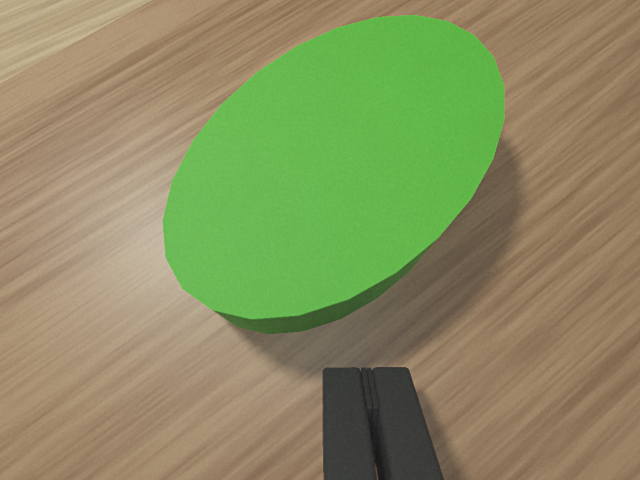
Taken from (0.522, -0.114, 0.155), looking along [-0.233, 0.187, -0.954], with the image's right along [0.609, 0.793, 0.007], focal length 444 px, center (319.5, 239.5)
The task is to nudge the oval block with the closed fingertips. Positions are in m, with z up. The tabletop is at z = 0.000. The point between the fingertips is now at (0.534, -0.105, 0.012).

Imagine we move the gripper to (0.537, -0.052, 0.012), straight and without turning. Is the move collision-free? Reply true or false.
true

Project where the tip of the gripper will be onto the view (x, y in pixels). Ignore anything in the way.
(497, 297)
